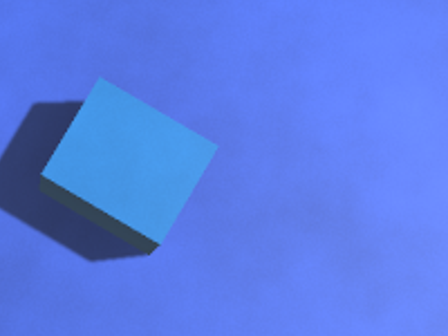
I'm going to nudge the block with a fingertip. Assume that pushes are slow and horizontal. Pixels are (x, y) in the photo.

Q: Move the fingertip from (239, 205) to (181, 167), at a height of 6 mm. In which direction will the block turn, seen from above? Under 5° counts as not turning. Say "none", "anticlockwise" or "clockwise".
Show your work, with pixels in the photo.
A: In the photo, it goes mostly left.
The center of mass is at (125, 169). Projected to the push's height, it's at (122, 174).
The push's line passes above the center of mass.
Pushing left, above the center of mass, turns it counterclockwise.
Answer: anticlockwise
